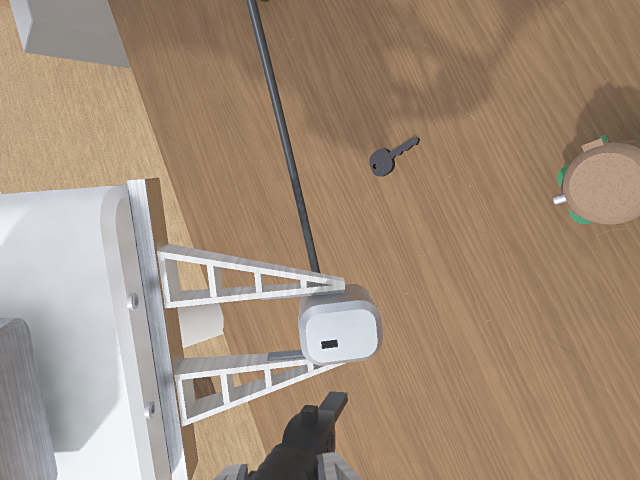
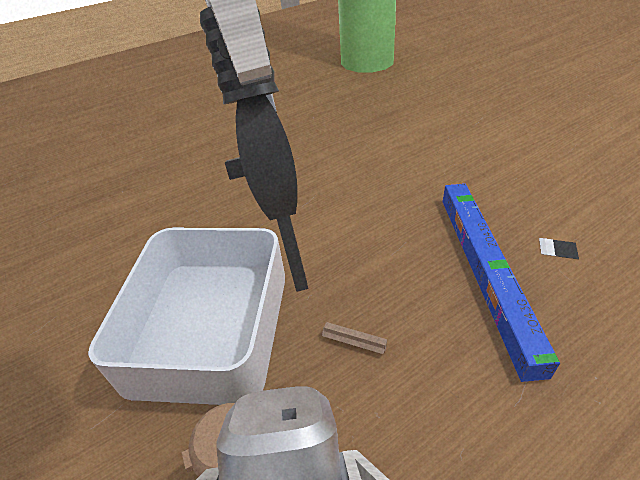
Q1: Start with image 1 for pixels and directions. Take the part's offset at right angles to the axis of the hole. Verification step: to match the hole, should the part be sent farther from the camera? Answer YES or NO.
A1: NO
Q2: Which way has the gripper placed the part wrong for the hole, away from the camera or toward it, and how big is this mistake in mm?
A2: Away from the camera, 4 mm.
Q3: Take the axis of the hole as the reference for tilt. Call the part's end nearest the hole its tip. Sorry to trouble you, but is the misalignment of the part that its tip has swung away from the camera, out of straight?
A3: Yes
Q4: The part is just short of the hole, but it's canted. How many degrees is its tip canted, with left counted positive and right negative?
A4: -18.5°
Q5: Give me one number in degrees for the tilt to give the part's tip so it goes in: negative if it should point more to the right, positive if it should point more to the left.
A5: +18.5°
